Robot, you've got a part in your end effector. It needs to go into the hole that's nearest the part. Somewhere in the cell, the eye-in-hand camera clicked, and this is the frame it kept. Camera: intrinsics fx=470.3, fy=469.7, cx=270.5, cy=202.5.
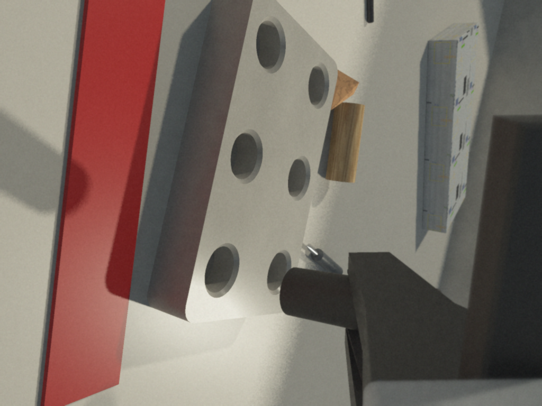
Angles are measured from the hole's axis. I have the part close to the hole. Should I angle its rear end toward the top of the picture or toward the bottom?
Bottom
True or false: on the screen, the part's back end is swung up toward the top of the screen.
True
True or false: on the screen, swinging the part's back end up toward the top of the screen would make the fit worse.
True
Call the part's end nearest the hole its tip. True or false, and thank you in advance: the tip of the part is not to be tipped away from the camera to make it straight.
True
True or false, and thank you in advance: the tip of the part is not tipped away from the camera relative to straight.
False
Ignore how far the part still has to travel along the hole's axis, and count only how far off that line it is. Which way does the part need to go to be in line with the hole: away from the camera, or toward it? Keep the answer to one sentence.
It needs to go toward the camera.
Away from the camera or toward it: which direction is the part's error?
Away from the camera.
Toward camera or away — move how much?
1.2 mm toward the camera.
